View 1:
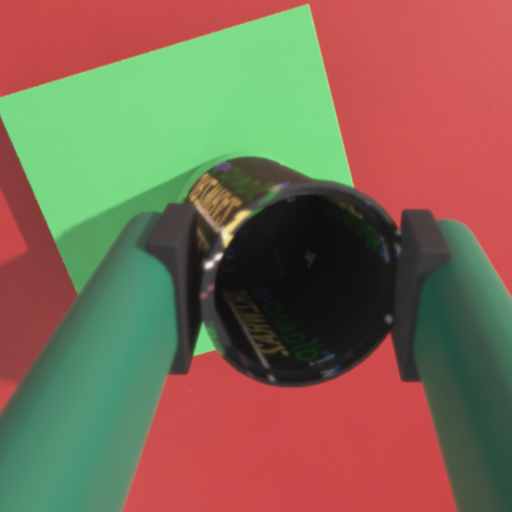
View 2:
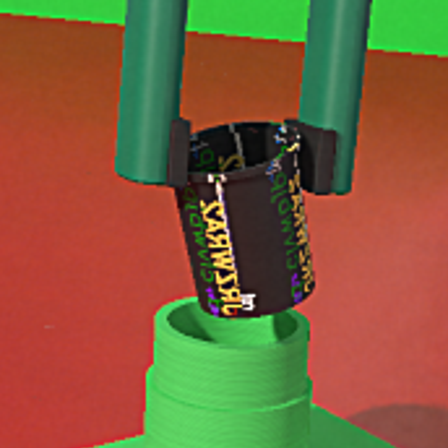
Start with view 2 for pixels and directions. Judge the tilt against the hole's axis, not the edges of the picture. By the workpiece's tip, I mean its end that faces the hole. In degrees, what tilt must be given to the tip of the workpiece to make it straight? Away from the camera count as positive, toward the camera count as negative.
-5°
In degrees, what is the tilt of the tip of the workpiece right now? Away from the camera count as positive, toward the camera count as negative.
+5°
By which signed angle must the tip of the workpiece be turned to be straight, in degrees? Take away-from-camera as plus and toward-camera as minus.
-5°
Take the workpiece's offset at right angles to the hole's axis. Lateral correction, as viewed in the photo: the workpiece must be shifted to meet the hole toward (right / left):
Left
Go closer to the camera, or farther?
Farther.
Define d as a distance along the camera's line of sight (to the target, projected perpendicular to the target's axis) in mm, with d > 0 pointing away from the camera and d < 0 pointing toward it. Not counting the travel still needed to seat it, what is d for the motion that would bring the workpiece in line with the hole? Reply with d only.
15.4
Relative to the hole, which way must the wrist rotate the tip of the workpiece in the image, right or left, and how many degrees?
Left, 13 degrees
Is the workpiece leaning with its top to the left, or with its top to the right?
Top to the left
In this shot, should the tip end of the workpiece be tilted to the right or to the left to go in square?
It should be tilted to the left.
